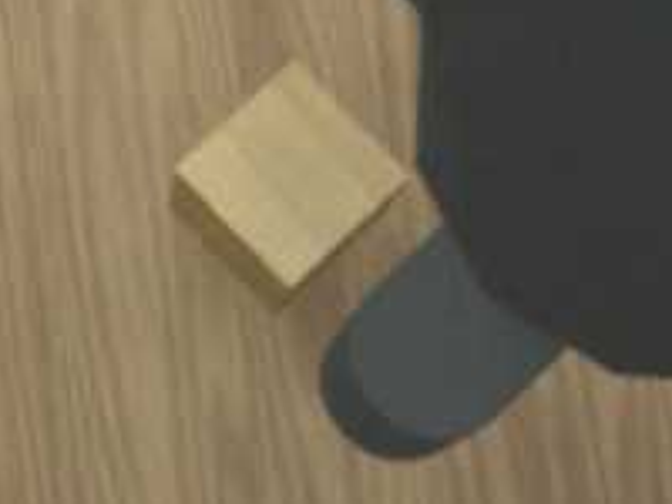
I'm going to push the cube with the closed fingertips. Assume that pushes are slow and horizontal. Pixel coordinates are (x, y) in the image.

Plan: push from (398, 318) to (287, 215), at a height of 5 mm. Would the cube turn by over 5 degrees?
No.
